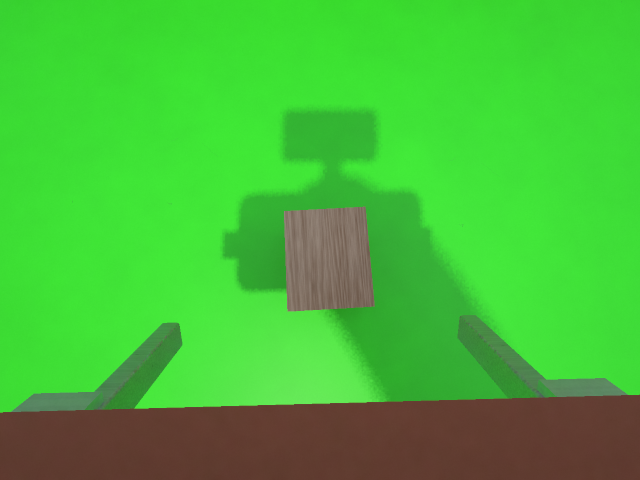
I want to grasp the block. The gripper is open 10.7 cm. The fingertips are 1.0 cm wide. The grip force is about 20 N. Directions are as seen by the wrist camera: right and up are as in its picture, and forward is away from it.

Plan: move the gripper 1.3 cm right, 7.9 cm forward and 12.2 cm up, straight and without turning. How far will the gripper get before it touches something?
All the way

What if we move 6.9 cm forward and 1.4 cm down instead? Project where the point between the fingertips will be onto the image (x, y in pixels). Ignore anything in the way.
[320, 317]

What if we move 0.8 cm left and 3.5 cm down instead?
[299, 421]

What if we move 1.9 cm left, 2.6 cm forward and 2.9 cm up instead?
[280, 251]

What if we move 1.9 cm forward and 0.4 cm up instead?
[320, 307]

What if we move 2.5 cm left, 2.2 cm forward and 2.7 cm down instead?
[267, 373]

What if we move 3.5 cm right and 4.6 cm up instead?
[411, 212]

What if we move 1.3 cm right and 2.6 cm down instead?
[355, 397]
